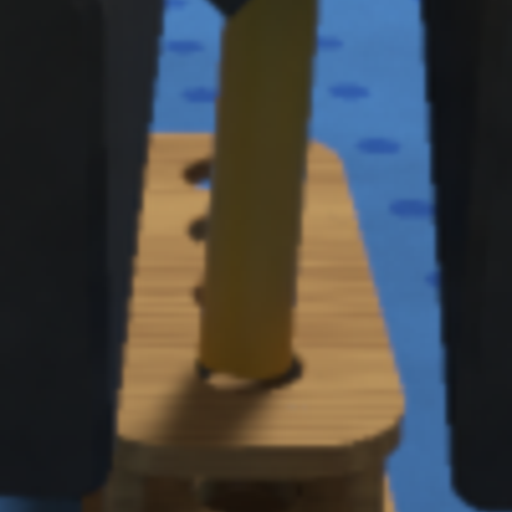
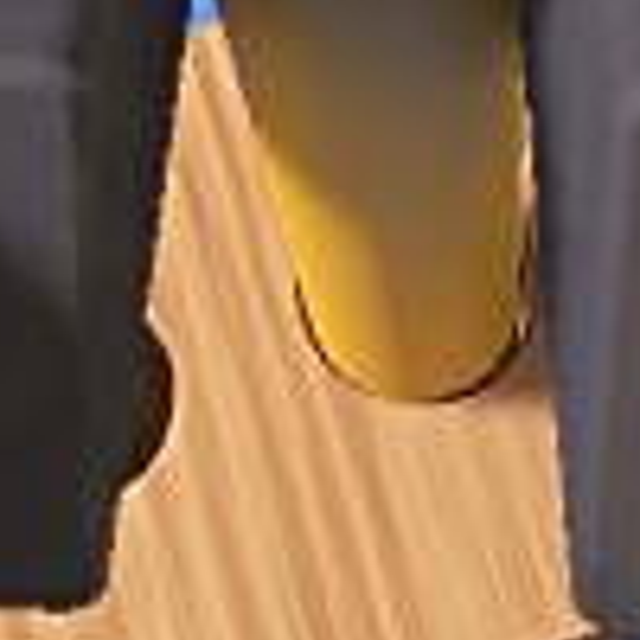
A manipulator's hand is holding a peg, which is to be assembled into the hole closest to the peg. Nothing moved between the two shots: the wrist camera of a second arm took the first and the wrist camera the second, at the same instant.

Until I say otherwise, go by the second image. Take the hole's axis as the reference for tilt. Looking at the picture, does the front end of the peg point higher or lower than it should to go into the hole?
lower
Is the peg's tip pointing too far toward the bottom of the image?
Yes
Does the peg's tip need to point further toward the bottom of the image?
No
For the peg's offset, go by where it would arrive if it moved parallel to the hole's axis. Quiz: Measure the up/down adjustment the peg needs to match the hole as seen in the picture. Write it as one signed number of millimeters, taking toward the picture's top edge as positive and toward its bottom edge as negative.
+1.0 mm
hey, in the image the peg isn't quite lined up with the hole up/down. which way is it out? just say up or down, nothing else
down
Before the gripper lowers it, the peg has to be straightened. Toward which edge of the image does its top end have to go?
Right
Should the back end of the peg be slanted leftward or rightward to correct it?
It should be slanted rightward.
